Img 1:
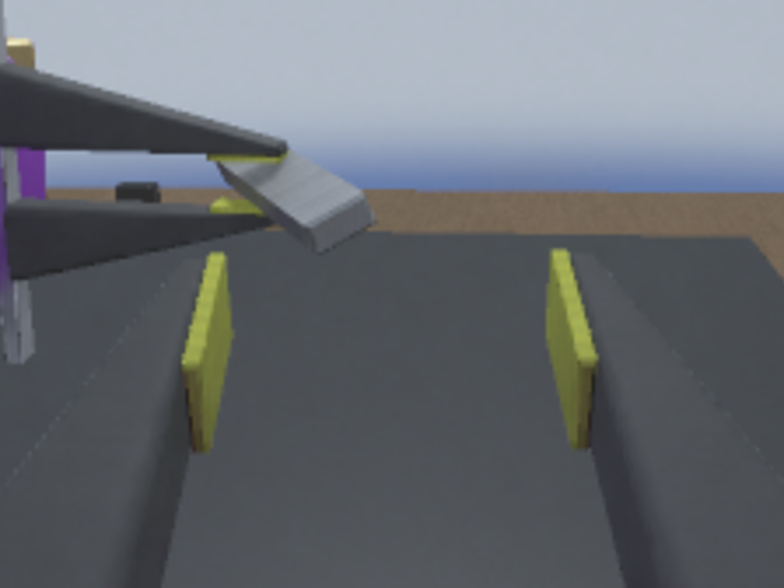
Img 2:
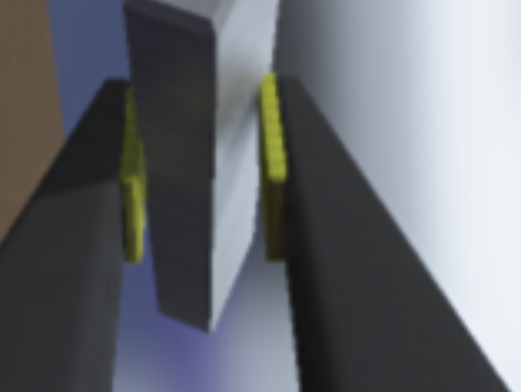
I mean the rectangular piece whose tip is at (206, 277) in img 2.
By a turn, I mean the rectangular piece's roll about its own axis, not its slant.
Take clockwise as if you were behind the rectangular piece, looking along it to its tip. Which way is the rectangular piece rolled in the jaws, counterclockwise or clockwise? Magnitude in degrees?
23.5° clockwise

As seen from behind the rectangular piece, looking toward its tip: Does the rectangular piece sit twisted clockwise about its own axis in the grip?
yes

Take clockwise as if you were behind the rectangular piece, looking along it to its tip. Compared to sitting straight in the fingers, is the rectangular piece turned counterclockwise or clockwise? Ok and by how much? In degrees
23.5° clockwise

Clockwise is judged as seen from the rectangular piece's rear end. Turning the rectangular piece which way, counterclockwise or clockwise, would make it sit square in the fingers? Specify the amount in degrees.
23.5° counterclockwise
